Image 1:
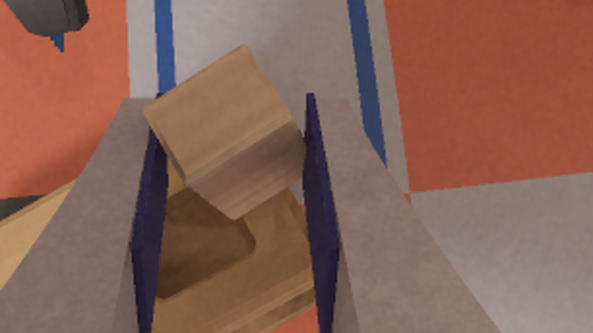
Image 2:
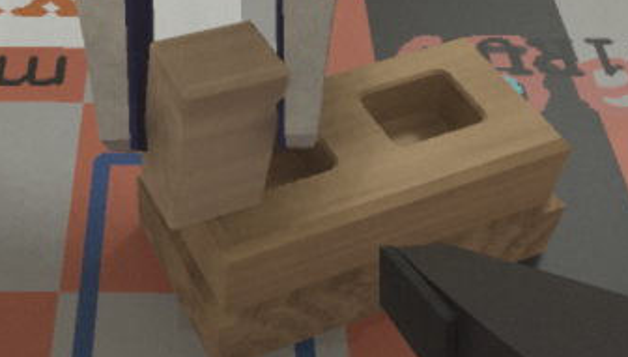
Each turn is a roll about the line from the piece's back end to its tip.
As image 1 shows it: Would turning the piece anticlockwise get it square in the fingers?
no
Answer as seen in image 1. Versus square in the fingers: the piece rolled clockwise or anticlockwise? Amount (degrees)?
30 degrees anticlockwise
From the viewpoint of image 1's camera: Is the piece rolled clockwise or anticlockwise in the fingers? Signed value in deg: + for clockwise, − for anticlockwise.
-30
